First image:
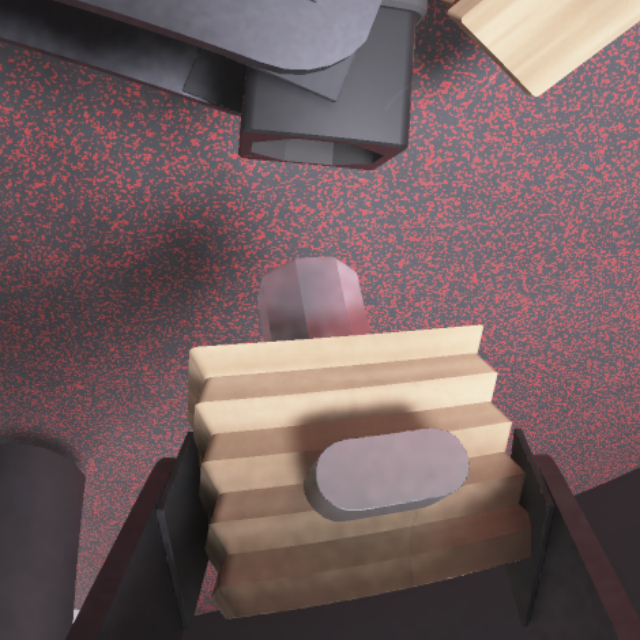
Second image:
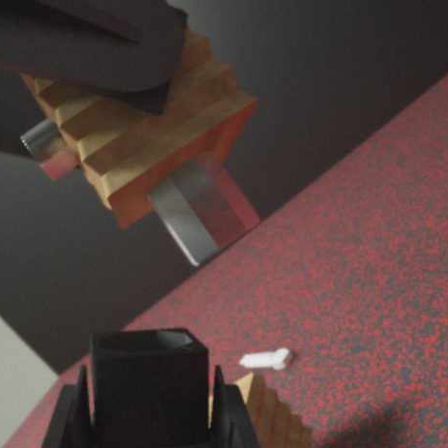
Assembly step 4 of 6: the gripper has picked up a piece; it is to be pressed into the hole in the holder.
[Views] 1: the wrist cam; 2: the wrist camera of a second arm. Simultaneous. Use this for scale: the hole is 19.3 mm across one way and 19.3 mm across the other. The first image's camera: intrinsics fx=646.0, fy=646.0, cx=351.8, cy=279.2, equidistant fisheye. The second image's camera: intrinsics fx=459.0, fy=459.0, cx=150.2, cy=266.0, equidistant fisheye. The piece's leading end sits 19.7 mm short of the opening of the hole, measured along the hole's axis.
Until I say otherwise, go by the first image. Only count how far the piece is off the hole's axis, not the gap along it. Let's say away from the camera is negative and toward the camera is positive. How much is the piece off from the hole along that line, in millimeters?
-19.7 mm

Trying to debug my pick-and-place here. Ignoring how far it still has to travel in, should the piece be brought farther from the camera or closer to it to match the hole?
Closer

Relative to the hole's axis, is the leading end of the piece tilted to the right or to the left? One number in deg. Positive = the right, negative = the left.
-13

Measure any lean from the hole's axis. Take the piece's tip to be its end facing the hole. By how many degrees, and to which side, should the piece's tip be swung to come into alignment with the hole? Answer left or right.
13 degrees, right

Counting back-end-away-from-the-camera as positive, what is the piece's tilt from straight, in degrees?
-31 degrees
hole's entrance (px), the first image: (315, 153)
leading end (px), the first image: (305, 281)
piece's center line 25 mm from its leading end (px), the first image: (330, 413)
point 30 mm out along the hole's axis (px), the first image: (300, 352)
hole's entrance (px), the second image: (144, 340)
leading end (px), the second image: (227, 244)
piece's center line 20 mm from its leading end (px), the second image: (176, 171)
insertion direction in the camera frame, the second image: [0.04, 1.00, 0.07]
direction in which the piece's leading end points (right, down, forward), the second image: [0.57, 0.82, -0.04]
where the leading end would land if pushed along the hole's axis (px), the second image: (229, 331)
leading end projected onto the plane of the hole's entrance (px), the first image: (314, 172)

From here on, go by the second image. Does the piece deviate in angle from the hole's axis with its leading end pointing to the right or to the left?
right
